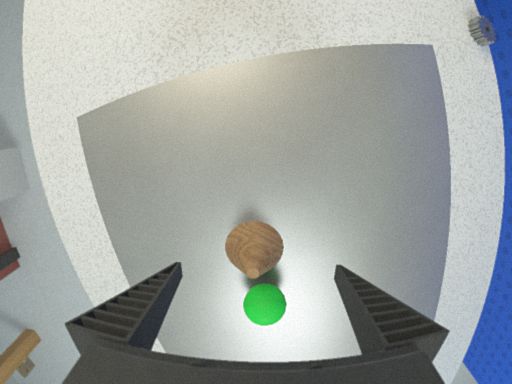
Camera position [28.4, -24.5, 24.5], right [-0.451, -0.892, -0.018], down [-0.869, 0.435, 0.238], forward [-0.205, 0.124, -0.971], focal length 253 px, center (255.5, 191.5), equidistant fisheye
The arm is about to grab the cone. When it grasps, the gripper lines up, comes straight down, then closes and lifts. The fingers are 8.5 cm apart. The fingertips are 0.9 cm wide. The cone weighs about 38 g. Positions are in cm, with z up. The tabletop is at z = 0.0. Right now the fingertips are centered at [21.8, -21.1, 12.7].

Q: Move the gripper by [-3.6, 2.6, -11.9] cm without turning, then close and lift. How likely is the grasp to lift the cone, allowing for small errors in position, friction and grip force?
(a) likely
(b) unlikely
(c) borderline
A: c

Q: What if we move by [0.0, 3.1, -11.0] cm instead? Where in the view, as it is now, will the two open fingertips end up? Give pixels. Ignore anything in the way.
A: [188, 222] and [275, 224]

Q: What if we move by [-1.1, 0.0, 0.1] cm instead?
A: [192, 285] and [341, 286]
